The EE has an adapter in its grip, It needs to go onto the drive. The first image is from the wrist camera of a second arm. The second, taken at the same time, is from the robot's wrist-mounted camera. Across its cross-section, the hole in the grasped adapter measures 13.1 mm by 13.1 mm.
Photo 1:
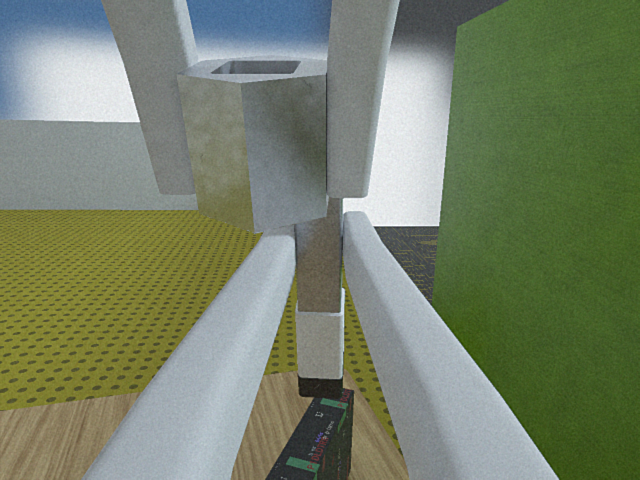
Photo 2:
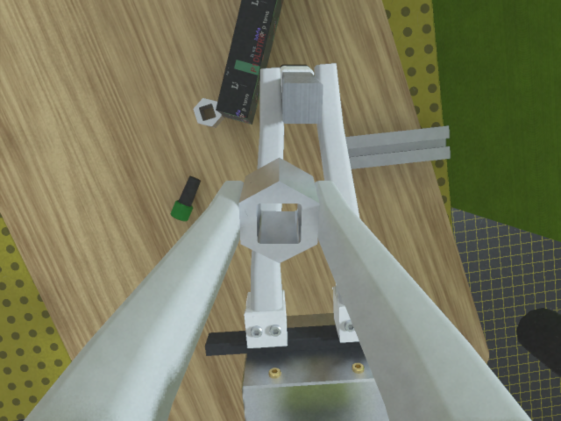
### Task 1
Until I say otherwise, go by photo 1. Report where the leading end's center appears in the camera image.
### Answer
(268, 200)

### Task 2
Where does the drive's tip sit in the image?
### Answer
(318, 151)

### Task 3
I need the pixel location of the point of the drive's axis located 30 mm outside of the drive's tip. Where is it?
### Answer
(317, 19)

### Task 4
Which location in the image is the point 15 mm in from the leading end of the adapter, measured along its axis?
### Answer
(262, 123)

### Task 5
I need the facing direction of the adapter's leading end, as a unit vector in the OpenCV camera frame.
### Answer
[0.01, 0.86, 0.50]

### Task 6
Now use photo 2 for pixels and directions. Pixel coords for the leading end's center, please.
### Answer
(279, 194)

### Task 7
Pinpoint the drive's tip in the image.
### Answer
(302, 103)

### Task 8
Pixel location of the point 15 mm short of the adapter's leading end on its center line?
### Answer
(279, 211)

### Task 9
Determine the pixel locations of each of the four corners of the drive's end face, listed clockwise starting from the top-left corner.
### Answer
(282, 83), (323, 83), (321, 123), (282, 123)

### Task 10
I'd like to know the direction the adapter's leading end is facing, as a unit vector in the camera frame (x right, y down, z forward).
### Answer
[0.00, -0.40, 0.92]

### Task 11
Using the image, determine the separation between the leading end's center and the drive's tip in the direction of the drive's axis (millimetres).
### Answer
0.7 mm

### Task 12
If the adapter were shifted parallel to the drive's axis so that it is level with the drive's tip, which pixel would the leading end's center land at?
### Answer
(279, 193)

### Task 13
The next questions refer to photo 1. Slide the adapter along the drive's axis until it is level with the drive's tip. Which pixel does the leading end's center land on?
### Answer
(268, 203)

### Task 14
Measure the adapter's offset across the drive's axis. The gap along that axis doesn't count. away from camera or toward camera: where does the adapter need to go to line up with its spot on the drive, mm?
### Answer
away from camera, 29.5 mm

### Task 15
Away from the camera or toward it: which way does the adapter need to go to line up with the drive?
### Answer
away

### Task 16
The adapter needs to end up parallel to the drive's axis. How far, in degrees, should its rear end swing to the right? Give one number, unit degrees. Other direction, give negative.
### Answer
0

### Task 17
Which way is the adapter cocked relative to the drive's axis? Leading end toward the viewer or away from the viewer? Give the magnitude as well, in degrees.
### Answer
0 degrees

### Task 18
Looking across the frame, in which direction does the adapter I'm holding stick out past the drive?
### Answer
To the left.

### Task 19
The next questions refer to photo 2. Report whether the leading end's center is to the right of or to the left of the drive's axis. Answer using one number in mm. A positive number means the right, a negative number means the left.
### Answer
-7.6

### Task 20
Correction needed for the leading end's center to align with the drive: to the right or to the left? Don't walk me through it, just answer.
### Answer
Right
